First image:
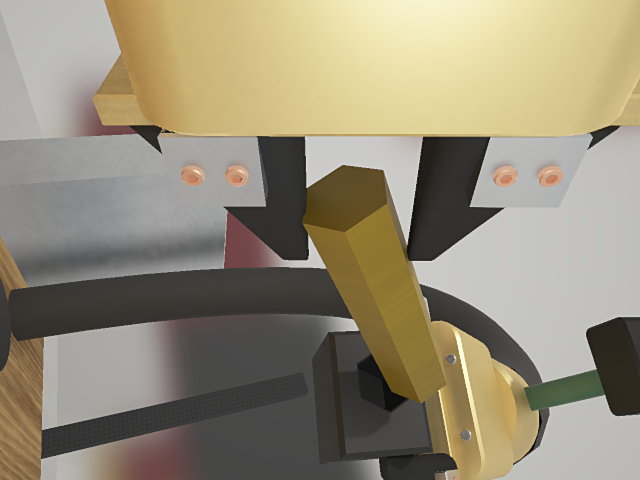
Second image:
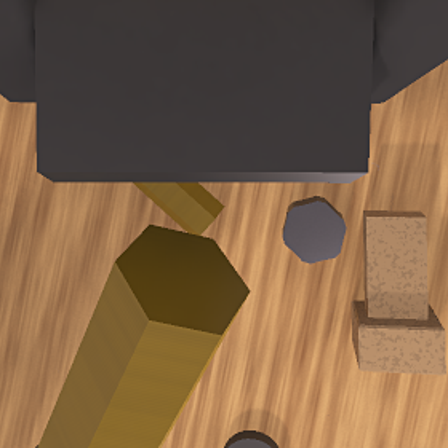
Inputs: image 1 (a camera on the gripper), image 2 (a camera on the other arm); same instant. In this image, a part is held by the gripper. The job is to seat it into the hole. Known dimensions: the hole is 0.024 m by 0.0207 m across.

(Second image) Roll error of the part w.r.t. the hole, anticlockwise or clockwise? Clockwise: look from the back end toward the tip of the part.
clockwise
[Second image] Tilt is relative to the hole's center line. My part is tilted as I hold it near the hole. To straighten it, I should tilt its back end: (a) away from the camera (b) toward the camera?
b
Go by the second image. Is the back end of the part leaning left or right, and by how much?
Left, 18°
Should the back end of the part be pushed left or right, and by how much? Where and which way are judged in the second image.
Right, 18°
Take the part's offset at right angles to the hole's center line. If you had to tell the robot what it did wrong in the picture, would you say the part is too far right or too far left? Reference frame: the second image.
I'd say it's too far right.
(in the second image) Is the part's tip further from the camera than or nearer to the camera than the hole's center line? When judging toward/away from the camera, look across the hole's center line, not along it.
nearer
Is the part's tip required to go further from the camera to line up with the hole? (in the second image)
yes
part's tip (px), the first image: [416, 373]
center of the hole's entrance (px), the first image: [386, 378]
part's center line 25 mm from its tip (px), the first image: [402, 338]
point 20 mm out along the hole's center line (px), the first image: [401, 367]
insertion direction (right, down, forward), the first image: [-0.15, 0.44, 0.89]
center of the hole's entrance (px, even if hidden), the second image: [173, 162]
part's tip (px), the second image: [183, 276]
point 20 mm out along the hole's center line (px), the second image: [172, 282]
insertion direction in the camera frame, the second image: [0.00, -0.99, -0.11]
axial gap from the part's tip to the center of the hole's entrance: 16 mm
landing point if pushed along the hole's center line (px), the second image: [184, 172]
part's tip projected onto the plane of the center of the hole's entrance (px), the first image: [403, 381]
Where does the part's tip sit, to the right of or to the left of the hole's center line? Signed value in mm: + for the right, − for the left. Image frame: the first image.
7
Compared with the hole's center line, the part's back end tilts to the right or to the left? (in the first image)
left
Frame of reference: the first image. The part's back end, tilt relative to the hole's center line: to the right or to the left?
left
